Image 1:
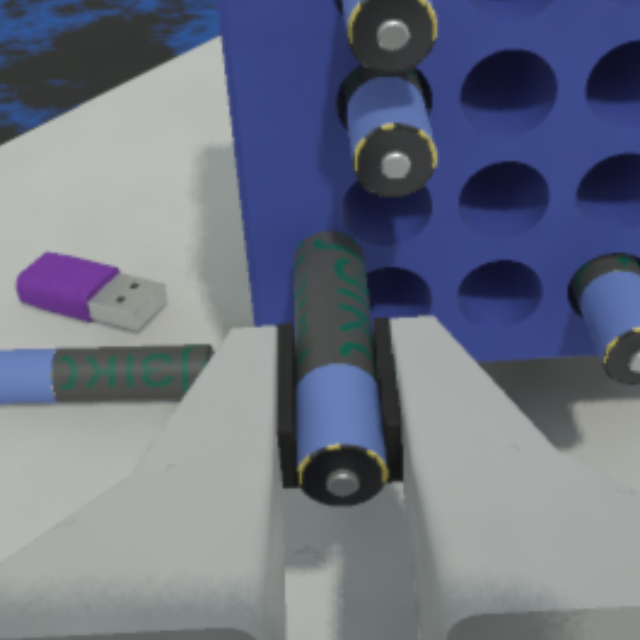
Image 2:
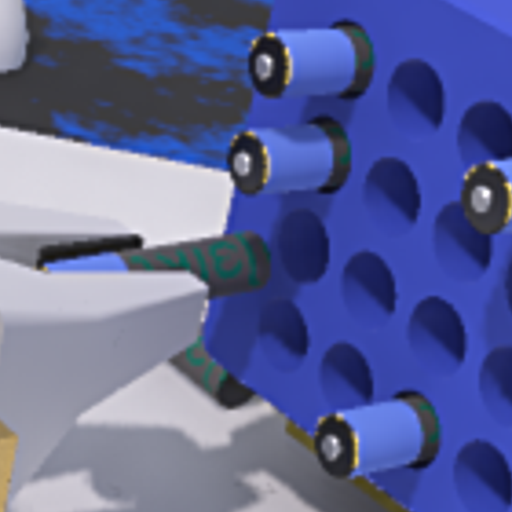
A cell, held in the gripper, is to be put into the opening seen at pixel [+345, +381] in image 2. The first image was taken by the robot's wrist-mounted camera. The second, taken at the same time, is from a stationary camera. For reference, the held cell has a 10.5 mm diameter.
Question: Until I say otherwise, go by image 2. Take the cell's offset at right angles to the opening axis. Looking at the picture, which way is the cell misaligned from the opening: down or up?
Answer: Up

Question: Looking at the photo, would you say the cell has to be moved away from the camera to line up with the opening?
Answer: No
